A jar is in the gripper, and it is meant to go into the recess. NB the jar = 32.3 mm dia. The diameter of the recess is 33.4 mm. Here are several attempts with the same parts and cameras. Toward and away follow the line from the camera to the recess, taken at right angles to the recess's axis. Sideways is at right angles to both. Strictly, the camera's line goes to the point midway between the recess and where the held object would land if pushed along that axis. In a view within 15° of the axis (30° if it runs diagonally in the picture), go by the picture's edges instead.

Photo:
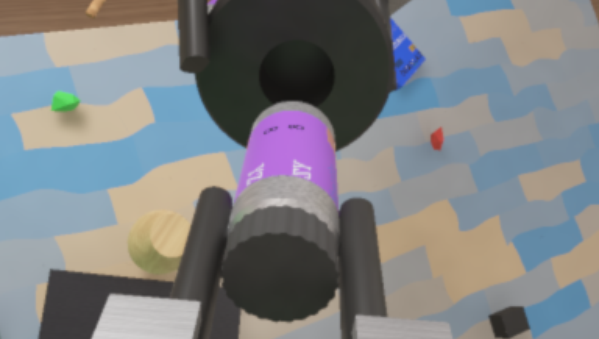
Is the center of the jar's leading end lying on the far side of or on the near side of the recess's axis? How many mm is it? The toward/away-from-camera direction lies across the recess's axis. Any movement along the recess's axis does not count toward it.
8.5 mm to the far side
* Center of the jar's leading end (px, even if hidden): (292, 138)
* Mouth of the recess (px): (296, 77)
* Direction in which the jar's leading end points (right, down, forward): [0.08, -0.55, 0.83]

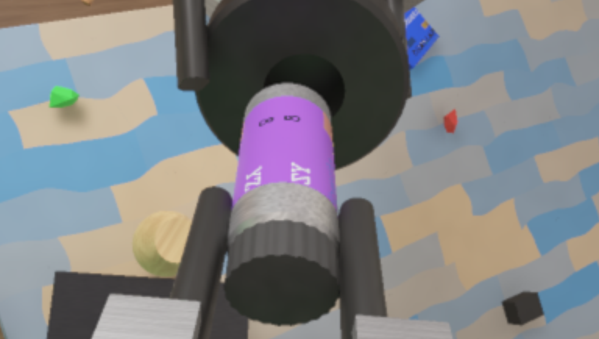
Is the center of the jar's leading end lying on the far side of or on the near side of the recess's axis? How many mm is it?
0.2 mm to the far side
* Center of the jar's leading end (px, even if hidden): (287, 118)
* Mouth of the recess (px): (303, 92)
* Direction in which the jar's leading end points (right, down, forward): [0.04, -0.68, 0.73]

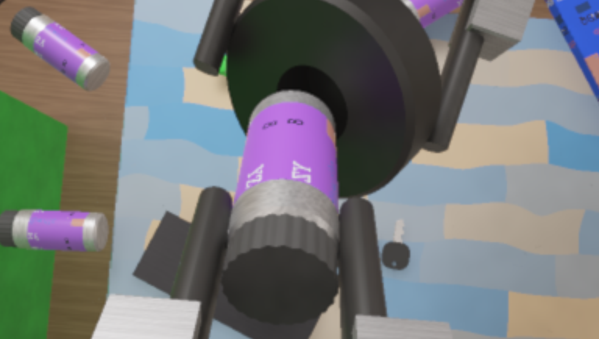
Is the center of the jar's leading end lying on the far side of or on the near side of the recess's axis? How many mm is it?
3.1 mm to the far side
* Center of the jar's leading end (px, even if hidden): (292, 127)
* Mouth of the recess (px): (310, 106)
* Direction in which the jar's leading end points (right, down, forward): [0.07, -0.63, 0.78]
